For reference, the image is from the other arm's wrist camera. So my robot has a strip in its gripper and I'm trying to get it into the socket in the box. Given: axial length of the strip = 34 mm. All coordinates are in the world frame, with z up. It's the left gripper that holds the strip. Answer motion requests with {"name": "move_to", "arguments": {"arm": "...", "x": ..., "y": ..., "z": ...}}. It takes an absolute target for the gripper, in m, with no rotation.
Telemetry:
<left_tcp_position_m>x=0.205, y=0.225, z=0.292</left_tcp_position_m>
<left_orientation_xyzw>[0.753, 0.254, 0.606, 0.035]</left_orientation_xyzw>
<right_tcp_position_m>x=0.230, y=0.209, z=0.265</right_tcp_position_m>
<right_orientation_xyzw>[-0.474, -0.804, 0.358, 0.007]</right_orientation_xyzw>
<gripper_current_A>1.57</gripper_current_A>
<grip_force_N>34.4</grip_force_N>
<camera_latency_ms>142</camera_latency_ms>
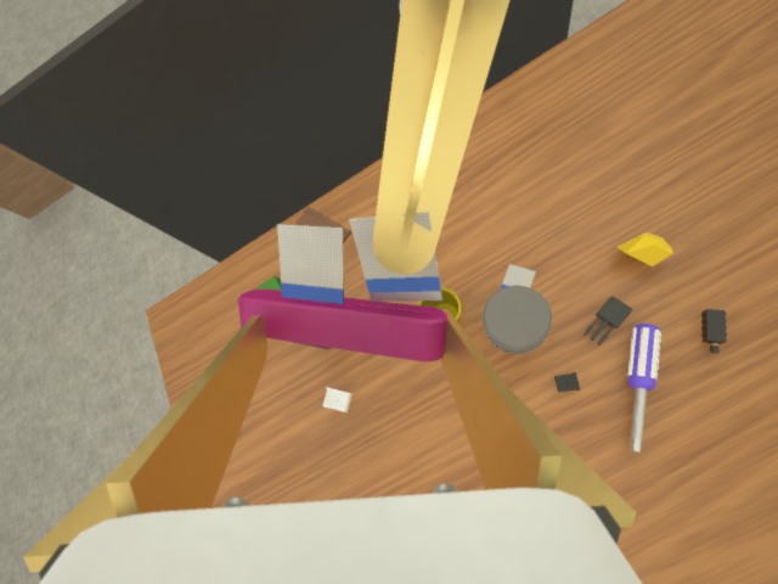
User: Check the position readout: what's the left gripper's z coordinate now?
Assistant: 0.292 m
